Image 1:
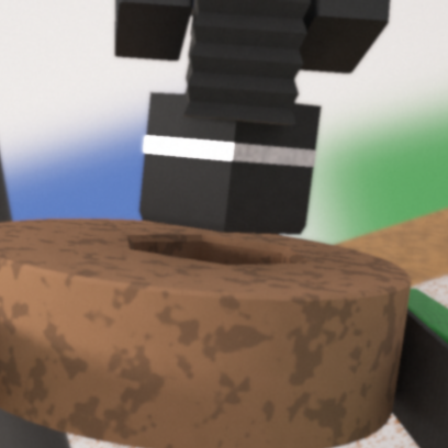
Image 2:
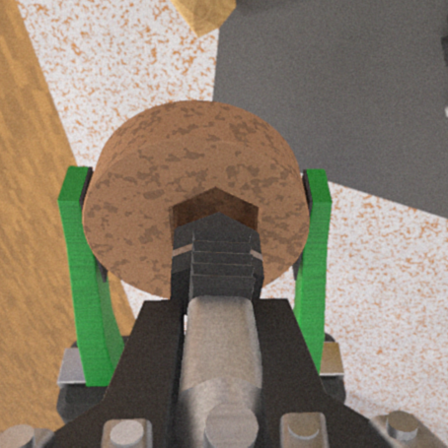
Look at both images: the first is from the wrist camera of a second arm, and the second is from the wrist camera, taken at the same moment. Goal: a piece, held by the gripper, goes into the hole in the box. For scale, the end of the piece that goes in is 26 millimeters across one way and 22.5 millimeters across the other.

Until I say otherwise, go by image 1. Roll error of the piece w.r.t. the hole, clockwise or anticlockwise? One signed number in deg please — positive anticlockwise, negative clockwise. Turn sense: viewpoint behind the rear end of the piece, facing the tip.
-5

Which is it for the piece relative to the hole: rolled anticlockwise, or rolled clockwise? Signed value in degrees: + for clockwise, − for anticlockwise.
+5

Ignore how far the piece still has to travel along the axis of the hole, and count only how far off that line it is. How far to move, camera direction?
3.3 mm away from the camera.

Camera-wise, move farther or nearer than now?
Farther

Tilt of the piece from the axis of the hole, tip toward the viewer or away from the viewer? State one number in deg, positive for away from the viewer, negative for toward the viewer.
-2

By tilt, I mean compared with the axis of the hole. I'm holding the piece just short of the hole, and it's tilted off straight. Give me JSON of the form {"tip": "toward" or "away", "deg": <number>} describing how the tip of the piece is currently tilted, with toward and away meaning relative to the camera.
{"tip": "toward", "deg": 2}

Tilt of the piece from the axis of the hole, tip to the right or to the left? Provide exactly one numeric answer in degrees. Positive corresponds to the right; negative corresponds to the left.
0

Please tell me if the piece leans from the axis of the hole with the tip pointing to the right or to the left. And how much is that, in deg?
0°
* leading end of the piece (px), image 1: x=218, y=223
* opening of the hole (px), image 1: x=213, y=248
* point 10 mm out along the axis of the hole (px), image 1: x=220, y=180
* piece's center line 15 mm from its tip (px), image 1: x=230, y=117
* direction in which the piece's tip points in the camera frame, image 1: [-0.08, 0.98, 0.16]
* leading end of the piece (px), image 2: x=215, y=246
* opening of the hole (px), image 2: x=216, y=227
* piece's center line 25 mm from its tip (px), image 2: x=216, y=319
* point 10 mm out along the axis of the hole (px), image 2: x=215, y=253
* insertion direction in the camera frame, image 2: [-0.07, -0.68, 0.73]
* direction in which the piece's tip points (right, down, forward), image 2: [-0.08, -0.66, 0.75]
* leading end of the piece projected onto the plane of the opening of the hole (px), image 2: x=215, y=236
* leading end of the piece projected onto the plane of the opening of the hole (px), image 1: x=215, y=251

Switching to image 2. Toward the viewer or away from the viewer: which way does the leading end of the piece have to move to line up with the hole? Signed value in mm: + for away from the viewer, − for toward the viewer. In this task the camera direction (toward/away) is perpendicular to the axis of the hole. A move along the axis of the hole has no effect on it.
-3.3
